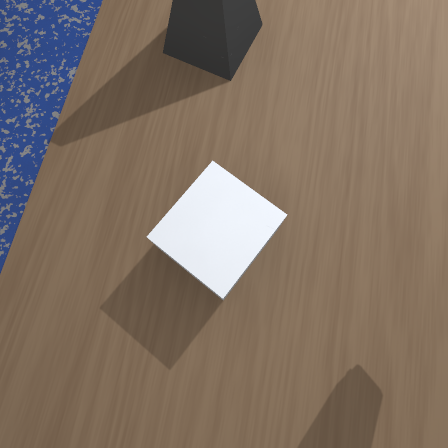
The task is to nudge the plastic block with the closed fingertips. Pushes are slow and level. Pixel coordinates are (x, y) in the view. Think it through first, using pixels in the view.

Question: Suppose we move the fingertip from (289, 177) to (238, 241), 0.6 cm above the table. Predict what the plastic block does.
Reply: Center of mass: (218, 232)
Looking along the push, its line passes 1.1 cm left of the center of mass.
Pushing on the left turns it clockwise.
Answer: It slides, and turns clockwise by about 20° (seen from above).
